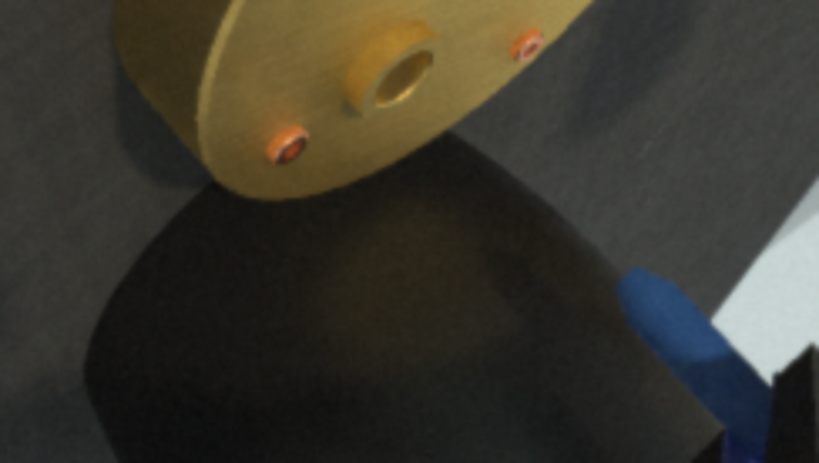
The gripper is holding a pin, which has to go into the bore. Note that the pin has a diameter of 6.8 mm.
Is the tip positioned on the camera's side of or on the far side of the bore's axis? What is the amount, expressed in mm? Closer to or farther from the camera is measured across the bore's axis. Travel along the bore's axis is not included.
10.7 mm to the far side

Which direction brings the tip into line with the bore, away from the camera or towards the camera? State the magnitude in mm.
10.7 mm towards

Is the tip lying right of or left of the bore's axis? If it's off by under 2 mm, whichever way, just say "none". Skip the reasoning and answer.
Right

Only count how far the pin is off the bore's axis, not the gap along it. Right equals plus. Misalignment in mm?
2.7 mm

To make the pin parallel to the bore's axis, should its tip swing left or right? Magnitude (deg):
0.0°

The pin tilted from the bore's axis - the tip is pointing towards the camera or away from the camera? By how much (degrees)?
0.1° towards
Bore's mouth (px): (403, 78)
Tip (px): (626, 278)
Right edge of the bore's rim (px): (429, 54)
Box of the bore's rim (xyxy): [375, 52, 431, 105]
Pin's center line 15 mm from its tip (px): (720, 377)
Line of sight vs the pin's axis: 78.9°
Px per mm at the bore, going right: 9.4
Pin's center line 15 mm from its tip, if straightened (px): (720, 377)
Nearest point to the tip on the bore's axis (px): (594, 281)
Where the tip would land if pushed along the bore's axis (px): (446, 88)
